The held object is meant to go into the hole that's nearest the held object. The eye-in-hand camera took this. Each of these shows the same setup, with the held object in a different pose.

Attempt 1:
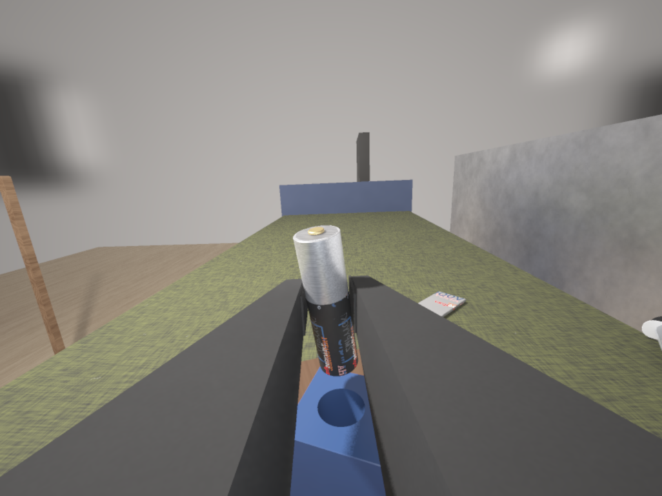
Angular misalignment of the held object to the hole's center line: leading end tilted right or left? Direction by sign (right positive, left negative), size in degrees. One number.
6

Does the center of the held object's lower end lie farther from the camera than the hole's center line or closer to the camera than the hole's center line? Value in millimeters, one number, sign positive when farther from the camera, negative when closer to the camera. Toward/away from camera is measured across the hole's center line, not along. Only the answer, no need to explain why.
12.1

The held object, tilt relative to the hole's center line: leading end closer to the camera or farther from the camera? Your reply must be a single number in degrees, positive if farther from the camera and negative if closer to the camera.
8

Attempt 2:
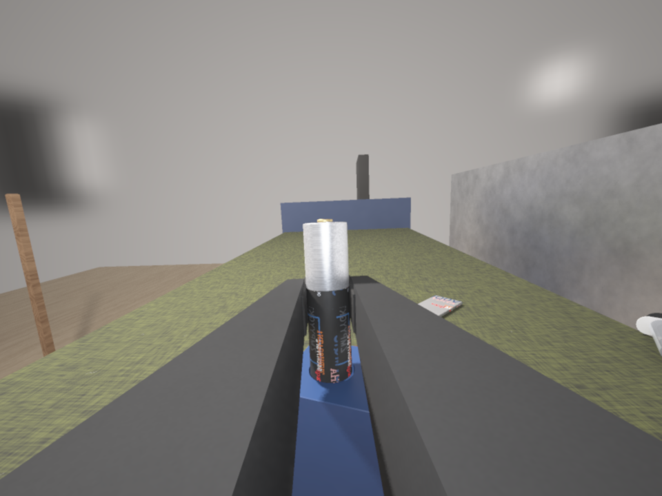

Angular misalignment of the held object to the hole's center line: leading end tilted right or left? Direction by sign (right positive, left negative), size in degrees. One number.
0

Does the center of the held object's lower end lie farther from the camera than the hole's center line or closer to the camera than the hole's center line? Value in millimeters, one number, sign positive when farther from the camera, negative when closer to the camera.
-5.2

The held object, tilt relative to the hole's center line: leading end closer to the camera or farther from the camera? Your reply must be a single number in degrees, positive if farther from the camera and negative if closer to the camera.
-5
